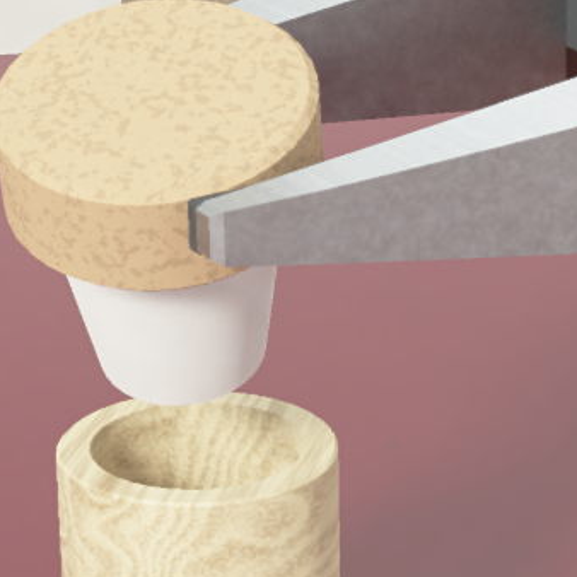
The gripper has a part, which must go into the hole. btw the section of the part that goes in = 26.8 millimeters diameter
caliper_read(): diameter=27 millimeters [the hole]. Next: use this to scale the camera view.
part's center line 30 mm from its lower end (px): (160, 156)
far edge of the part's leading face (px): (179, 293)
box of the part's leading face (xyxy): [100, 293, 265, 405]
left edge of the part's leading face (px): (99, 354)
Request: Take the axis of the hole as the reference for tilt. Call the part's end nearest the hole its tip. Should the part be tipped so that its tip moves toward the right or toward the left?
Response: Its tip should move toward the left.
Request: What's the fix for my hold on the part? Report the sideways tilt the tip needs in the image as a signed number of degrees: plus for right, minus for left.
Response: -4°
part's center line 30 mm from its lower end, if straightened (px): (175, 113)
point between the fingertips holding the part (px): (107, 176)
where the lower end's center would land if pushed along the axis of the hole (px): (186, 470)
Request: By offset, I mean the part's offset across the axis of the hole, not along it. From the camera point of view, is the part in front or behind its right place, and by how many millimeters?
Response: In front, 7.9 mm
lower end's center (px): (182, 348)
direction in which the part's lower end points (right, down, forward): [0.12, 0.75, 0.65]
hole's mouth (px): (196, 444)
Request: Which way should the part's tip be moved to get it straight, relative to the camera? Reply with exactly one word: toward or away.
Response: toward
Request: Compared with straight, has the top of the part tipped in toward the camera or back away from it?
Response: It has tipped 20 degrees in toward the camera.
